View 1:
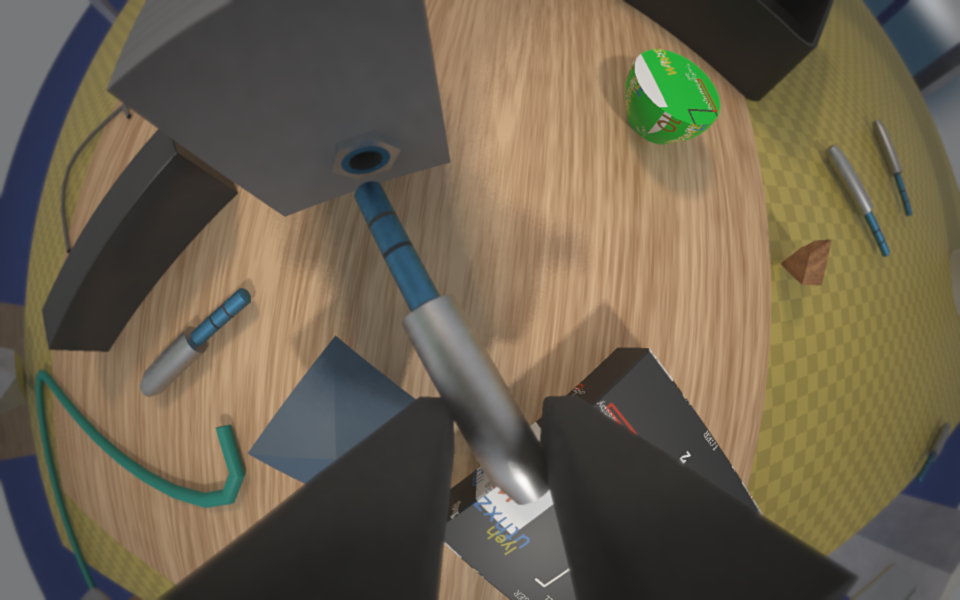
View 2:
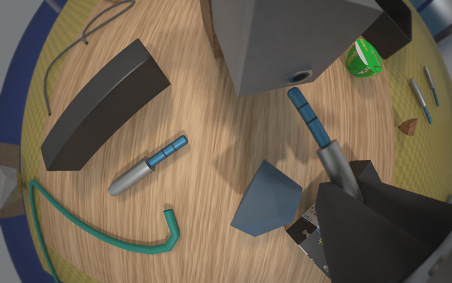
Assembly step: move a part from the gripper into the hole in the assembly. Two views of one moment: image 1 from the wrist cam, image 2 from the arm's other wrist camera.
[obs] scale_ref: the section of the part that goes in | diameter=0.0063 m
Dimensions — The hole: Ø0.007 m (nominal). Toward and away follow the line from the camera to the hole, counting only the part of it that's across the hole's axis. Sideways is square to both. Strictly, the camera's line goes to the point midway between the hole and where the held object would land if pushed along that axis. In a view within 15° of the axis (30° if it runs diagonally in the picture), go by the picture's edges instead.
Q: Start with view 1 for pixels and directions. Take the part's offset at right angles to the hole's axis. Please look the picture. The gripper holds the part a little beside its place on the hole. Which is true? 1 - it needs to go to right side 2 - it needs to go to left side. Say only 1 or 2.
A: 1
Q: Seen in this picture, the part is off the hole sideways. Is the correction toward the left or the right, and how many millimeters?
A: Toward the right, 1.0 mm
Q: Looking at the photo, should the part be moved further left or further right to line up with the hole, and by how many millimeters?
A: Further right, 1.0 mm
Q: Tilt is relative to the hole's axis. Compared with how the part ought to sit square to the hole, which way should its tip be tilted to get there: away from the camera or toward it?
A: Toward it
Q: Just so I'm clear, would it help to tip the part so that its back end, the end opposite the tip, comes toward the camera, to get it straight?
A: No
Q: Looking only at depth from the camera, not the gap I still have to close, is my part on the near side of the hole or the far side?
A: It's on the far side.
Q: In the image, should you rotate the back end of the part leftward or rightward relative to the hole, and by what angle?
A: Leftward, 13°
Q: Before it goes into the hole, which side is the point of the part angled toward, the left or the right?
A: It's angled toward the left.
